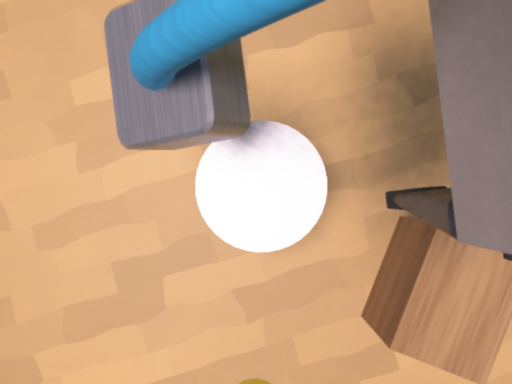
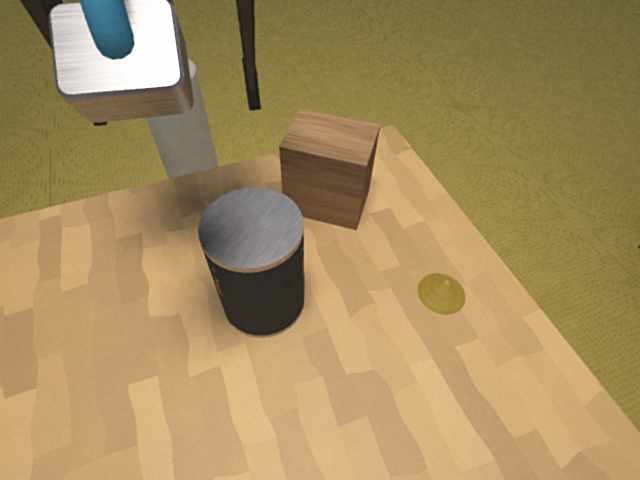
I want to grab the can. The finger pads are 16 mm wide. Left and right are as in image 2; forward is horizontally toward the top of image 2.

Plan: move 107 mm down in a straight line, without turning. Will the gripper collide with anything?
No.
